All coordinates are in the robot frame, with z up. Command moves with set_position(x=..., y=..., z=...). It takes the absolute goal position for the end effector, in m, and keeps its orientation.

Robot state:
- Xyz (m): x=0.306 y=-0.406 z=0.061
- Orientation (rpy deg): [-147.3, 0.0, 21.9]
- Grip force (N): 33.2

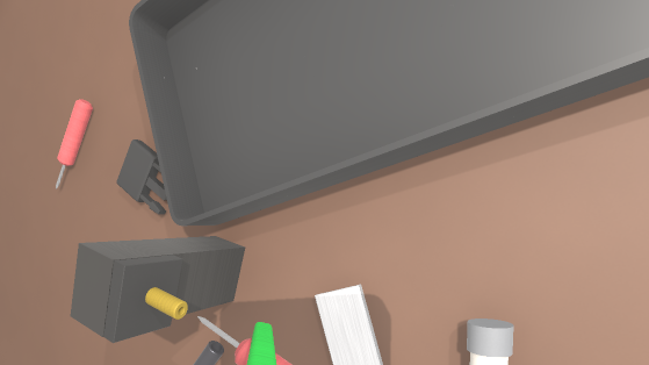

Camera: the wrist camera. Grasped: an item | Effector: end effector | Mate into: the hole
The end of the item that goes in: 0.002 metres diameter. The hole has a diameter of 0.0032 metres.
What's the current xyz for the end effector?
x=0.306 y=-0.406 z=0.061
